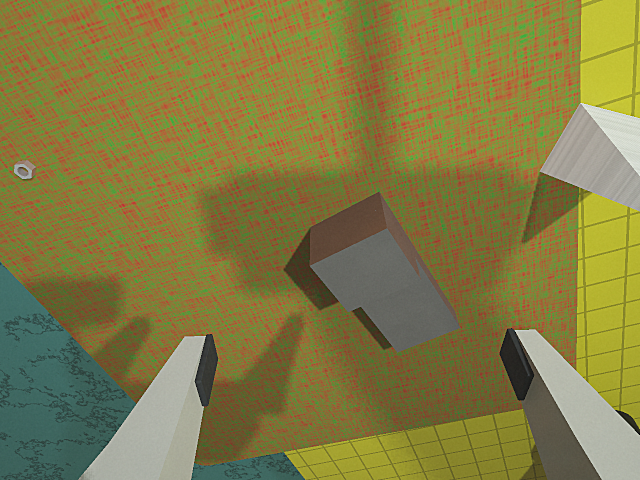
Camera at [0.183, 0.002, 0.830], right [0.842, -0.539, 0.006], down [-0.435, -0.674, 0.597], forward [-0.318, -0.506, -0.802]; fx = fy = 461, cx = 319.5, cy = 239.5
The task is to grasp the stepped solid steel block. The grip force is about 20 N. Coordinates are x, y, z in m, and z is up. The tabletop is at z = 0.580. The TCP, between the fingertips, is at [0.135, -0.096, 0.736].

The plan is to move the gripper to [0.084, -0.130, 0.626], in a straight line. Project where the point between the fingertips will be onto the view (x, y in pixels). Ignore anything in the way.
[295, 259]

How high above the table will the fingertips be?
0.046 m

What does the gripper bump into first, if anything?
Nothing

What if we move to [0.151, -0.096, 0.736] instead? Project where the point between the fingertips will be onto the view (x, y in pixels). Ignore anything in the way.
[407, 322]

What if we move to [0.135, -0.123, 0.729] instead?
[396, 370]

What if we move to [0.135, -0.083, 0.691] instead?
[332, 227]

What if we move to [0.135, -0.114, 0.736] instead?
[387, 375]
